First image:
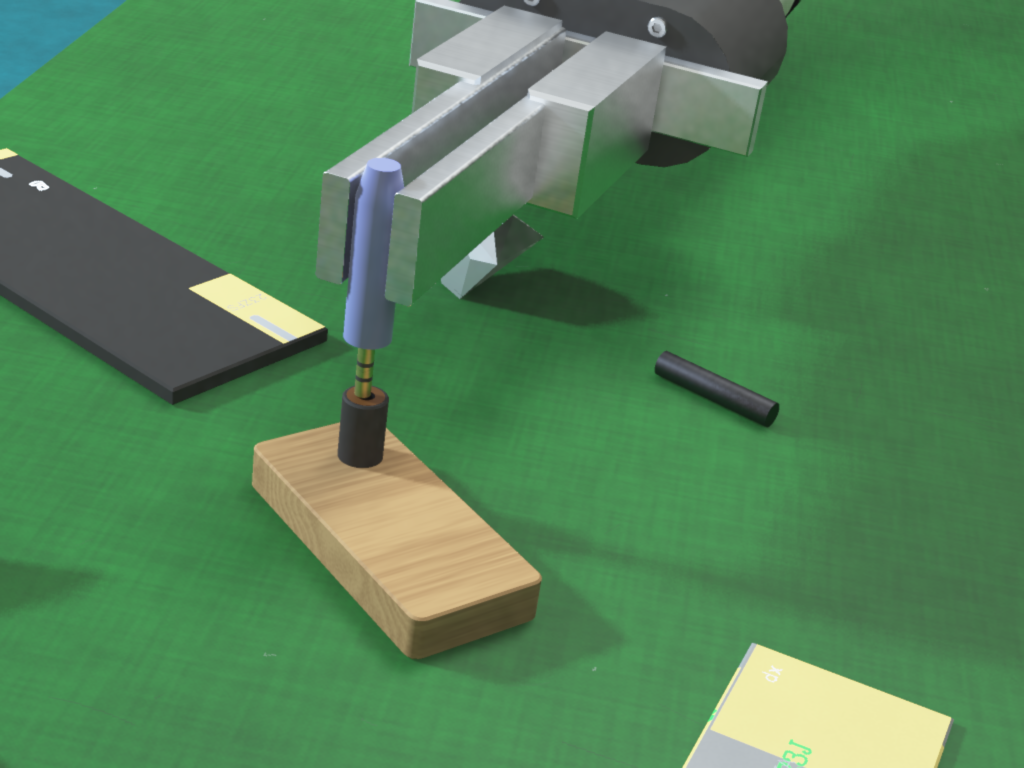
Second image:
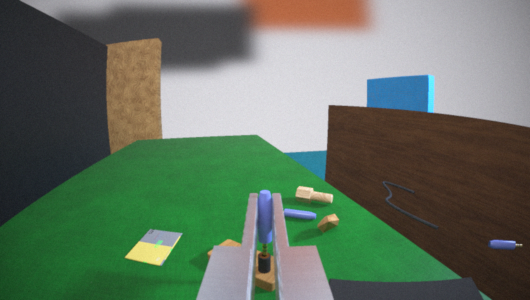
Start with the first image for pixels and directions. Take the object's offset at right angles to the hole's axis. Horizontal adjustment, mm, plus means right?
0.7 mm
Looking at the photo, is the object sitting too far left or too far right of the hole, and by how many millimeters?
Too far left, 0.7 mm
